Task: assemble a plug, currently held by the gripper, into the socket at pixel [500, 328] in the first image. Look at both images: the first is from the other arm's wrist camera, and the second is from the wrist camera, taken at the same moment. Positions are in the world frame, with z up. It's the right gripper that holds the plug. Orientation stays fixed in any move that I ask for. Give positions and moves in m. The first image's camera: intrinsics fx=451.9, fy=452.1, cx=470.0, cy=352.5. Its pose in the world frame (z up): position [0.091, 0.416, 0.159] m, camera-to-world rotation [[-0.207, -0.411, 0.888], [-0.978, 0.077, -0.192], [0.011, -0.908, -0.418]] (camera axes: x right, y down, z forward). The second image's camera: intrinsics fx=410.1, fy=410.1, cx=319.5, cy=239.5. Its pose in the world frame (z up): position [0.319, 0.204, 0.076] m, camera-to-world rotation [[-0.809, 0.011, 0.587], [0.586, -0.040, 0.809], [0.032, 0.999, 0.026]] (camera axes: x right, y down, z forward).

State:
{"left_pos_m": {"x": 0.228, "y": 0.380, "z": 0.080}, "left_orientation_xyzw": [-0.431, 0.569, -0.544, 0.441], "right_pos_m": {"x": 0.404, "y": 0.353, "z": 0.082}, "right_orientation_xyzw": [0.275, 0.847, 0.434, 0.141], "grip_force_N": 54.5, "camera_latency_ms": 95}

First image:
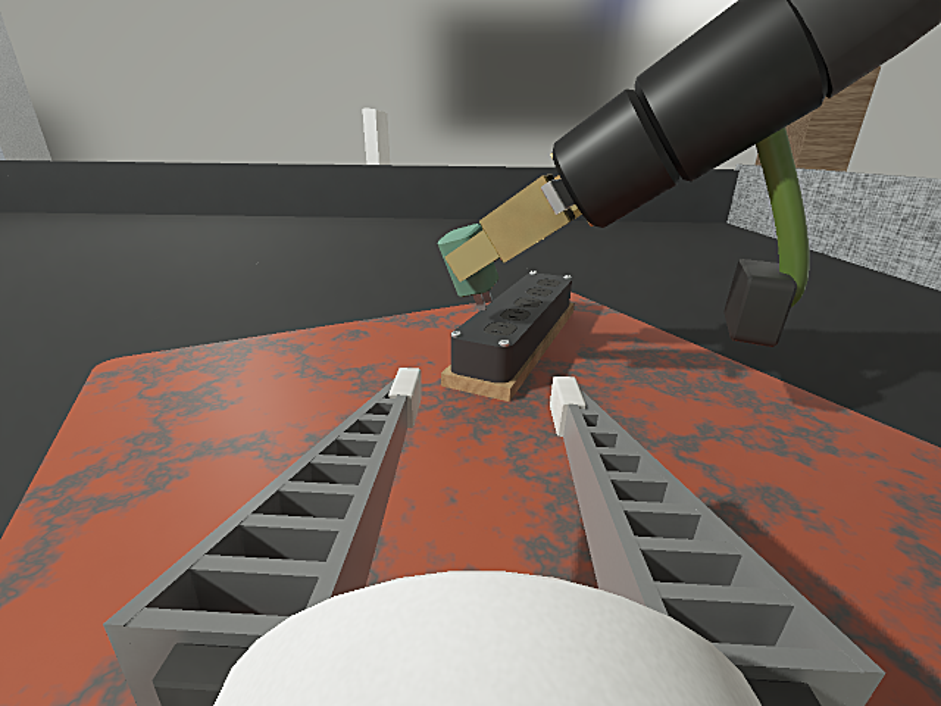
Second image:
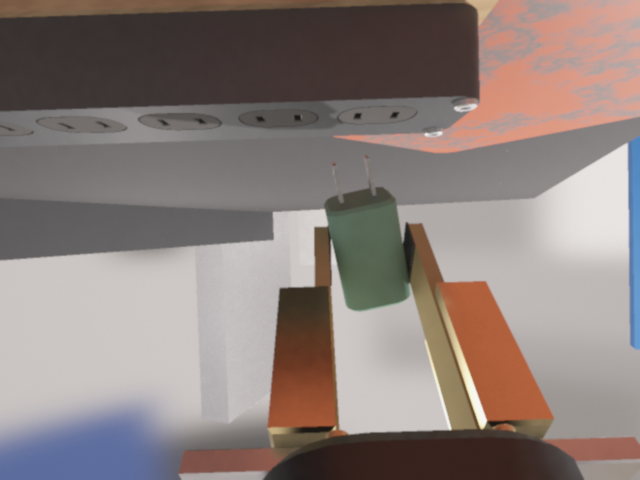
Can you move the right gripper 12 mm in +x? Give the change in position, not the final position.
{"x": 0.012, "y": 0.000, "z": 0.000}

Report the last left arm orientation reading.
[-0.431, 0.569, -0.544, 0.441]
